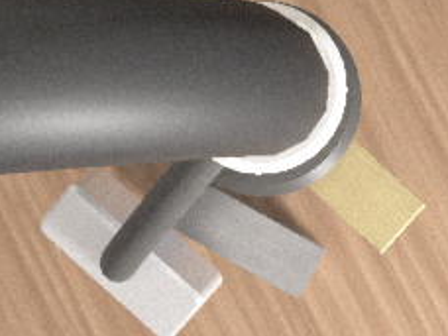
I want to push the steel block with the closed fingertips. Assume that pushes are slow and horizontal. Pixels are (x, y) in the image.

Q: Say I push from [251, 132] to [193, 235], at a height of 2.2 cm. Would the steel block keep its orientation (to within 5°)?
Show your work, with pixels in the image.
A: In the image, it goes mostly down.
The center of mass is at [244, 235].
The push's line passes left of the center of mass.
Pushing down, left of the center of mass, turns it counterclockwise.
Answer: No
